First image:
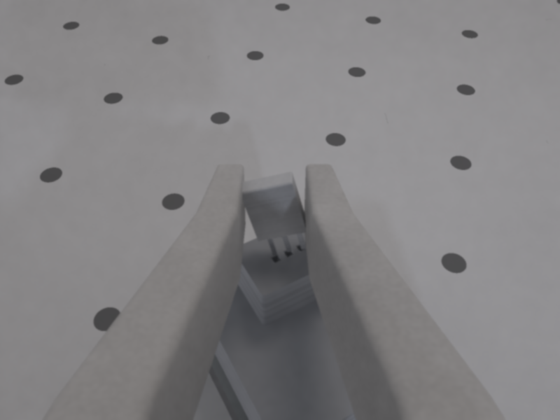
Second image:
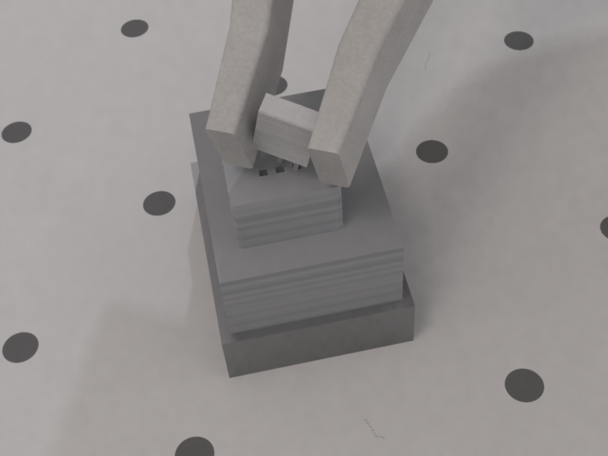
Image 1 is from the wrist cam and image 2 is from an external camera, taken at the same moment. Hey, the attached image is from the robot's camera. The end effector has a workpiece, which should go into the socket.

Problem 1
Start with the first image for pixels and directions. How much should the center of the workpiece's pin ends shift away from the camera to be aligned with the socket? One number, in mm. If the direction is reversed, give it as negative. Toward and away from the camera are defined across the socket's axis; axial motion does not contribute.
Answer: 0.2
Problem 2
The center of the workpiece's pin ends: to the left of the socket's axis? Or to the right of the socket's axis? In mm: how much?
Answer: 0.1 mm right
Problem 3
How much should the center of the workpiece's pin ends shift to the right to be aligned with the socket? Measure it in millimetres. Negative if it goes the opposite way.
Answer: -0.1
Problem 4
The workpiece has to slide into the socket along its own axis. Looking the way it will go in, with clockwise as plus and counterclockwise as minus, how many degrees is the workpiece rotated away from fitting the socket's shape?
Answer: +29°
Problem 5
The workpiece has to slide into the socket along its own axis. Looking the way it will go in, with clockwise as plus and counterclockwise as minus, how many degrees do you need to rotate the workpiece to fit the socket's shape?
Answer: -29°
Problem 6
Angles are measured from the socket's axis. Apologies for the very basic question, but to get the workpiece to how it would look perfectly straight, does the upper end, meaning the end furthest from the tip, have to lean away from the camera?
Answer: No
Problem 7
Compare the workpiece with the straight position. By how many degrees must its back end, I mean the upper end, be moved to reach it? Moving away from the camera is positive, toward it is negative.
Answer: -10°
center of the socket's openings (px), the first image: (288, 252)
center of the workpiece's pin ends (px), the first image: (289, 250)
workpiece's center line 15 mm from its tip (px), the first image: (272, 201)
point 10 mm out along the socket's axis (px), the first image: (289, 226)
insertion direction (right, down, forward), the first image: [-0.01, 0.66, 0.75]
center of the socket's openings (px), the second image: (279, 168)
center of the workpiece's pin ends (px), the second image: (279, 163)
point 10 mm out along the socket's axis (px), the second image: (275, 134)
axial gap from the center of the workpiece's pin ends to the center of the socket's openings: 1.3 mm
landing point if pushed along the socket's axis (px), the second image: (279, 167)
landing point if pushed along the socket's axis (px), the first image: (289, 253)
